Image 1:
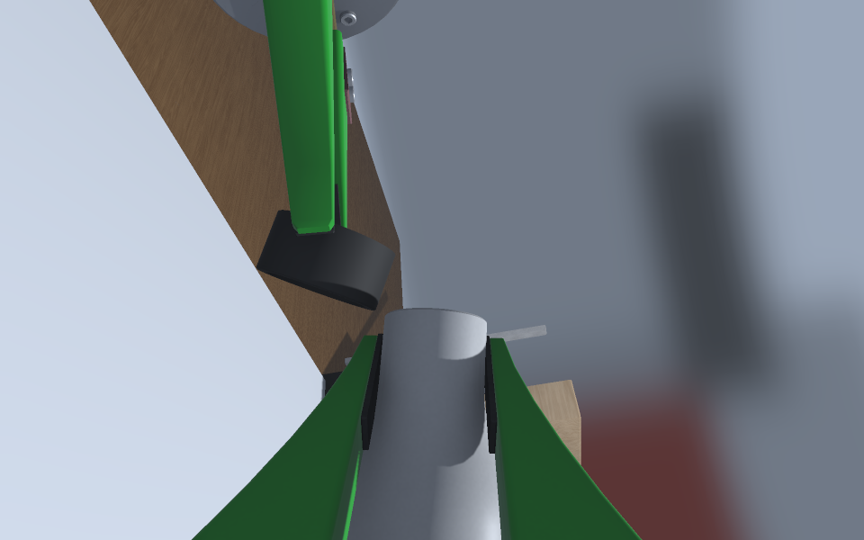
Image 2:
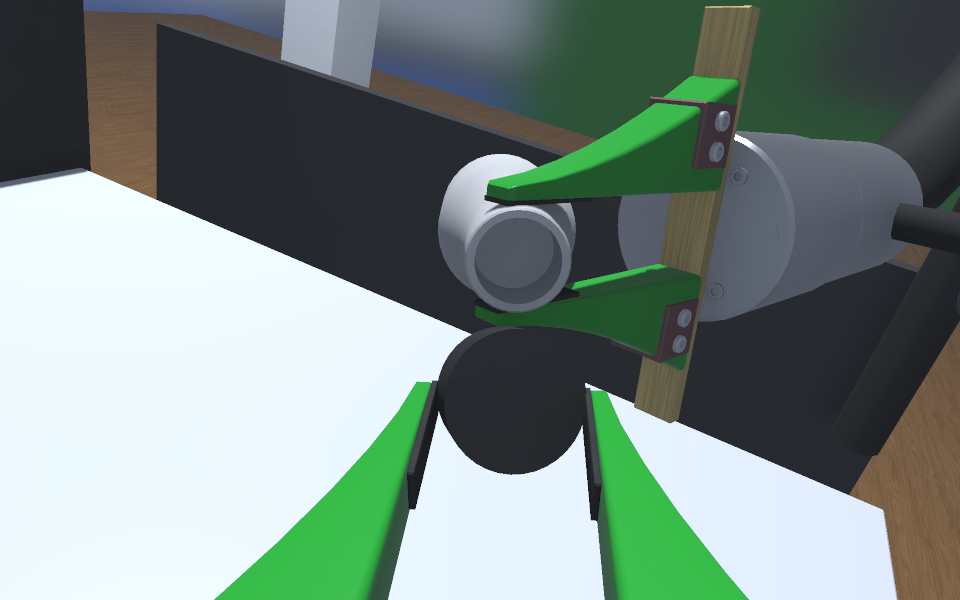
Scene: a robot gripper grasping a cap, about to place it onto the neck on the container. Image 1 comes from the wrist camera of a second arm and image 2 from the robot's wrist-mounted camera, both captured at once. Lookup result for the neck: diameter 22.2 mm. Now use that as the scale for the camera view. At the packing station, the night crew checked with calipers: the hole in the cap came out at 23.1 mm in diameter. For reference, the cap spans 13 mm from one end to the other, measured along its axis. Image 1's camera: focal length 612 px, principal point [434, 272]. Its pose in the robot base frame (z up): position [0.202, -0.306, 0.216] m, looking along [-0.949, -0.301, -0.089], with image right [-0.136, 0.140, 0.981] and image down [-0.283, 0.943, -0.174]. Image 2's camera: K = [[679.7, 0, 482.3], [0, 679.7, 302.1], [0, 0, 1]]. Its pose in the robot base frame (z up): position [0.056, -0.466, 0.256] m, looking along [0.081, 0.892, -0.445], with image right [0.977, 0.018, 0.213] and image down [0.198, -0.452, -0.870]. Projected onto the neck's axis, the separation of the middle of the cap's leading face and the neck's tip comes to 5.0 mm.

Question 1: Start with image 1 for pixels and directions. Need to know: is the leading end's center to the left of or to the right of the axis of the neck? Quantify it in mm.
left, 27 mm

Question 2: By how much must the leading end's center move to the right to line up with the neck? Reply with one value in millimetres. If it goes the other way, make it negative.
27

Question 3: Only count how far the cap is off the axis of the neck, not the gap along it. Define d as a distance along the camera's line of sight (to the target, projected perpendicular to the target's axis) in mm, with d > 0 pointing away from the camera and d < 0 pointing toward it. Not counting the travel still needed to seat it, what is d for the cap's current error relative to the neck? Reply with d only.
4

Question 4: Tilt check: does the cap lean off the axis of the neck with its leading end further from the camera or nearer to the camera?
further

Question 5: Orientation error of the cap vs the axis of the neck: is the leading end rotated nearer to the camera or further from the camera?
further

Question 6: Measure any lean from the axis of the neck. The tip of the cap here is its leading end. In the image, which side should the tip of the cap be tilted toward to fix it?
Right

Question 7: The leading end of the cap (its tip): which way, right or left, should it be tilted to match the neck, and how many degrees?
Right, 14°
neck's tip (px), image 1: [435, 319]
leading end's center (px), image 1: [316, 290]
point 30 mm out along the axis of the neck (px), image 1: [444, 191]
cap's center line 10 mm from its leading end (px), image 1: [332, 248]
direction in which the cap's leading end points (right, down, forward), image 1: [-0.33, 0.94, -0.13]
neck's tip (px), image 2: [518, 261]
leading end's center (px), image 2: [502, 392]
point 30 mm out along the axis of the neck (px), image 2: [532, 299]
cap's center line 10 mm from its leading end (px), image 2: [512, 399]
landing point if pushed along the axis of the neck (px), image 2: [501, 383]
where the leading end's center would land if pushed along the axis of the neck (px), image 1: [313, 312]
